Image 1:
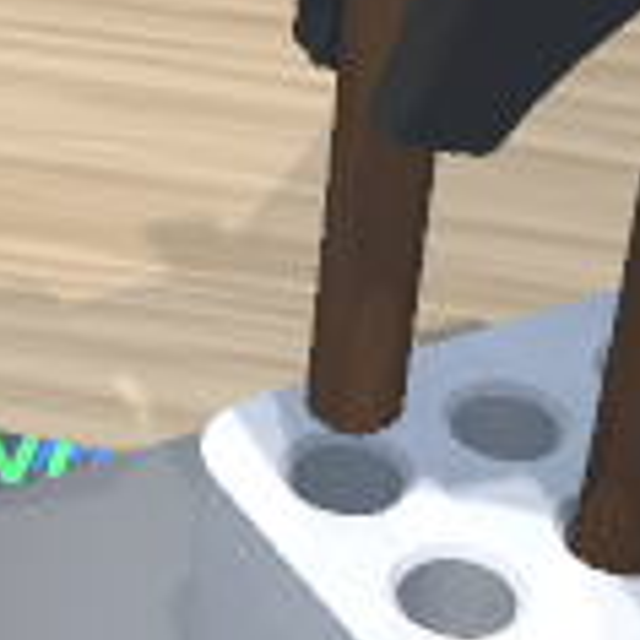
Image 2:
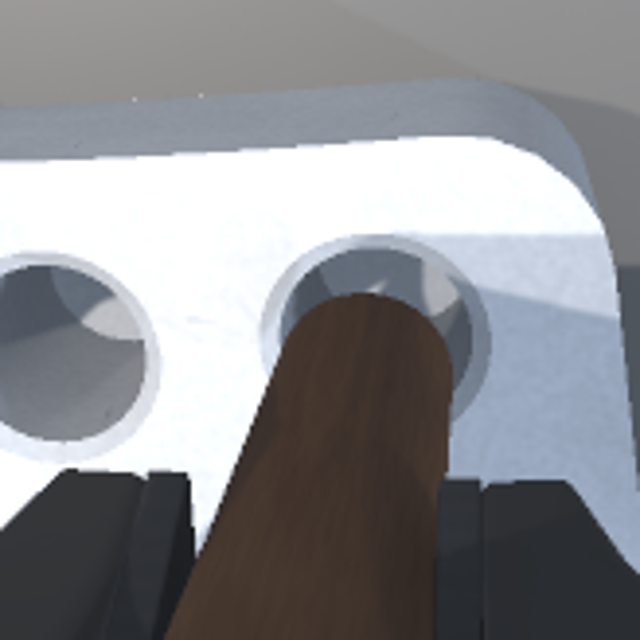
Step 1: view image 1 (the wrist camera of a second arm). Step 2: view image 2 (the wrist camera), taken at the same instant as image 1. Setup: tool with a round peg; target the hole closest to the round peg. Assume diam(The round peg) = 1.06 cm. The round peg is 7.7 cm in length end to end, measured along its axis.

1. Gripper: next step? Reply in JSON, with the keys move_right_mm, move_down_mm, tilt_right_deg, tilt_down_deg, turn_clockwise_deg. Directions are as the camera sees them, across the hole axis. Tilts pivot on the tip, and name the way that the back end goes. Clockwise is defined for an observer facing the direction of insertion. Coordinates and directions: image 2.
{"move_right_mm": 0.1, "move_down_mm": 0.3, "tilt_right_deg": 0, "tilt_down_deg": 0, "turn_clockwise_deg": 0}
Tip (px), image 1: [353, 411]
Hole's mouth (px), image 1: [347, 471]
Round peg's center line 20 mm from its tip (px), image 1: [371, 256]
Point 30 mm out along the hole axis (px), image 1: [375, 242]
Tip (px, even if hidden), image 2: [366, 369]
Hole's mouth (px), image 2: [374, 342]
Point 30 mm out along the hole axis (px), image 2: [344, 475]
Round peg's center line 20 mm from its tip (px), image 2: [345, 461]
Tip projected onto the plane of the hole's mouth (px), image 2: [373, 338]
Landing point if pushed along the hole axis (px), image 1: [345, 472]
